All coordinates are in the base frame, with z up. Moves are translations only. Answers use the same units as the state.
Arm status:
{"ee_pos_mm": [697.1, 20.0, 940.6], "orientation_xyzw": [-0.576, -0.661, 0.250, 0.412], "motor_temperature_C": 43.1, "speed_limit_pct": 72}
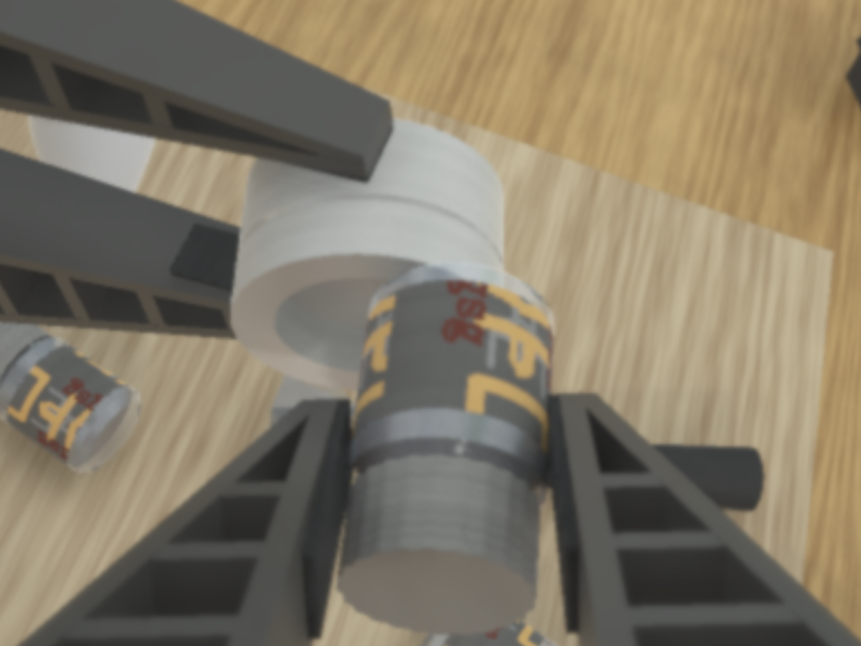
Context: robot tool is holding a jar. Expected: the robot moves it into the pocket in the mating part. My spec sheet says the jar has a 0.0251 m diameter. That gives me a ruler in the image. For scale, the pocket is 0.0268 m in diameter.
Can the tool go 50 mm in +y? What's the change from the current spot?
[0.0, 50.0, 0.0]
